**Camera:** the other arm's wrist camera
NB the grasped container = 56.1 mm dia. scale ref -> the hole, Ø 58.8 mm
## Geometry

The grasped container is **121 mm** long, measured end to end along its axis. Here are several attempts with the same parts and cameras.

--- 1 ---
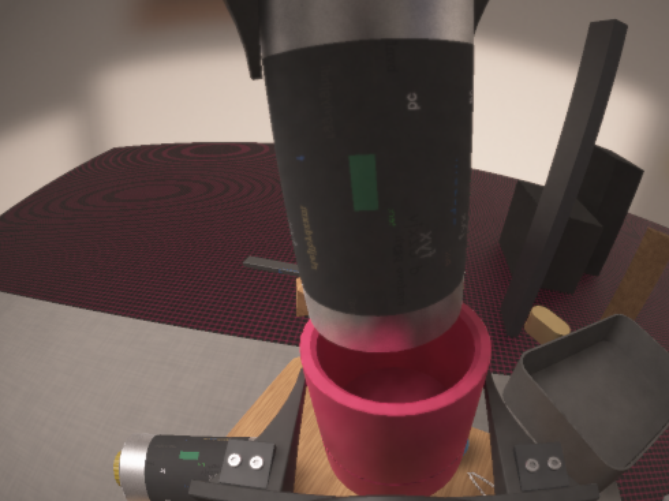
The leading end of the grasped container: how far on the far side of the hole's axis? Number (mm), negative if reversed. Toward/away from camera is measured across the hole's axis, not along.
8.7
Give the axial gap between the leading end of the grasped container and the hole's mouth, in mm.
8.7 mm

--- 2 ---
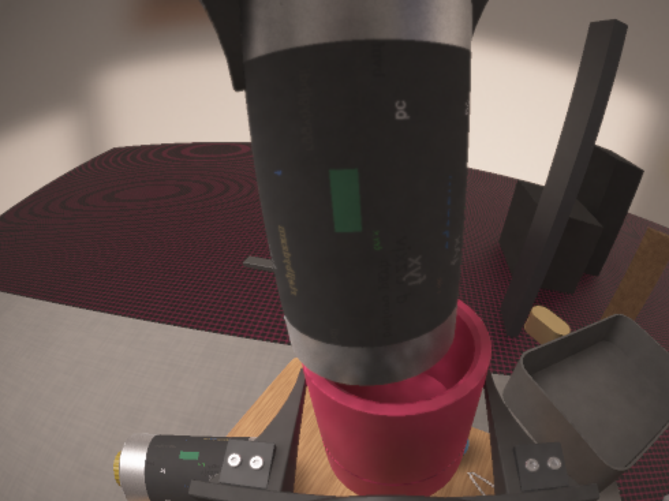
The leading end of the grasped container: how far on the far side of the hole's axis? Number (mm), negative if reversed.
-4.2
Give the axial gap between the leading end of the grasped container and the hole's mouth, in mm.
6.6 mm

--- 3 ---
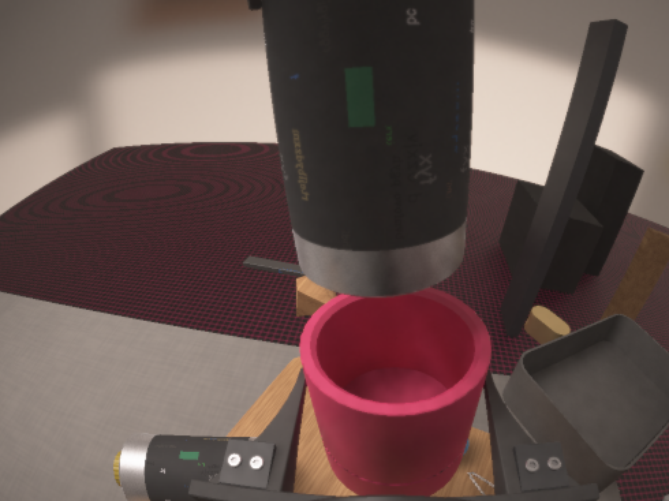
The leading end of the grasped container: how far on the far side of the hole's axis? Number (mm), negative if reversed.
11.2
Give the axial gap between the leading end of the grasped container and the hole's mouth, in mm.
28.2 mm

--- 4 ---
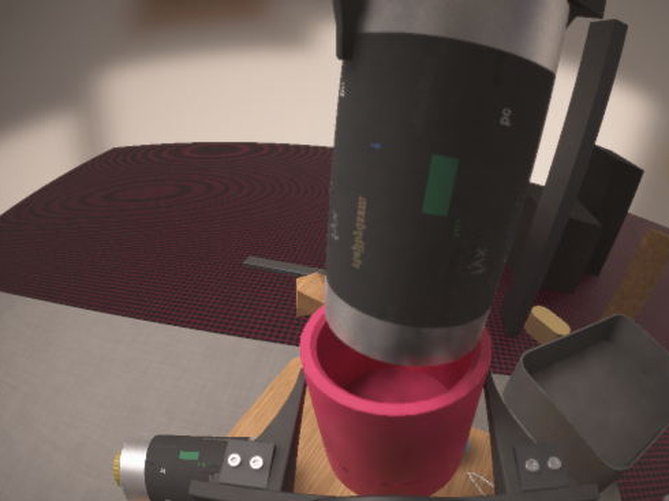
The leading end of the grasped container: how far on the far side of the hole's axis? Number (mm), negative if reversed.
2.0
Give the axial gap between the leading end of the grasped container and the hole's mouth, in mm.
8.0 mm

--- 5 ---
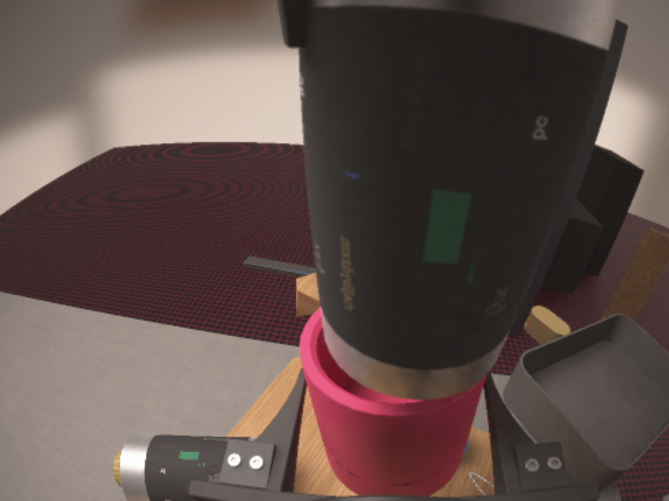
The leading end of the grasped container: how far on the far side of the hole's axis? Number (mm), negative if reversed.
-11.4
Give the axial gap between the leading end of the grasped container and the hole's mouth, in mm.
15.2 mm
